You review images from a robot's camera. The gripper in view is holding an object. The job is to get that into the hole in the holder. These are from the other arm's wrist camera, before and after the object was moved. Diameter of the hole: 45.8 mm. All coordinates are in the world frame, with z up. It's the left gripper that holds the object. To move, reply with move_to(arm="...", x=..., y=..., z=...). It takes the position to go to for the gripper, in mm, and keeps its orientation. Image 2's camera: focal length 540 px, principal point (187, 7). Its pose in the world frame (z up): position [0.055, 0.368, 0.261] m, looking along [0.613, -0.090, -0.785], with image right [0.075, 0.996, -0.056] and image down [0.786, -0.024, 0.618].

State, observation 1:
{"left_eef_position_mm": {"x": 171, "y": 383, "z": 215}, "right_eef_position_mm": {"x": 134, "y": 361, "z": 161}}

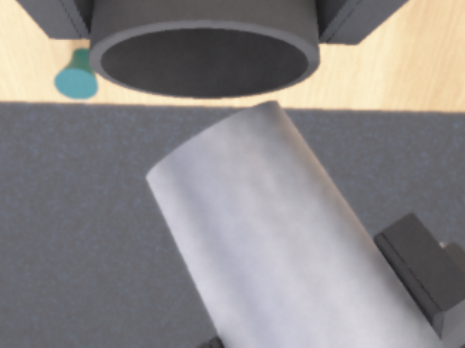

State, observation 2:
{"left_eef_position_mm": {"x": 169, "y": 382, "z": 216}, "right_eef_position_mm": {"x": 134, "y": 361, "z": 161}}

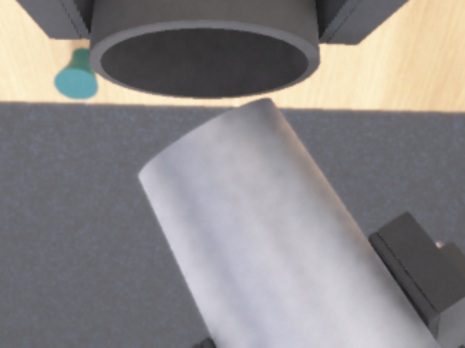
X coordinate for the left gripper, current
169
